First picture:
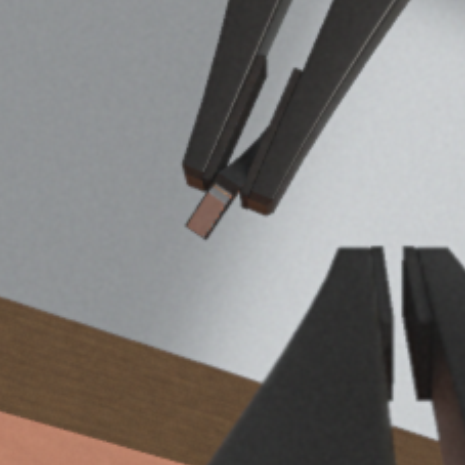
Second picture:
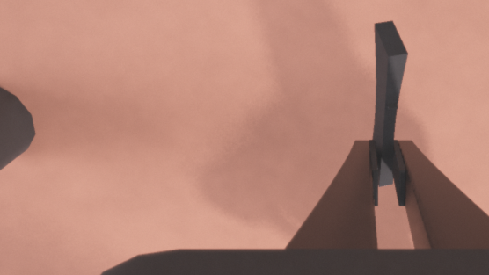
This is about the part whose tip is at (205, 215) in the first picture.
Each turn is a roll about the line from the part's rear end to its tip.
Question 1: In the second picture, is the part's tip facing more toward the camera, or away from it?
Away
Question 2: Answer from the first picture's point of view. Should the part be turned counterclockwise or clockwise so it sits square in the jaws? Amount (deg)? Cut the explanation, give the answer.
13.5° counterclockwise
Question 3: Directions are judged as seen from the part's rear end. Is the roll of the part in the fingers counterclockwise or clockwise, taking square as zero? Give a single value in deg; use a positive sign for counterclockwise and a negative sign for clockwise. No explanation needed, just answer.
13.5
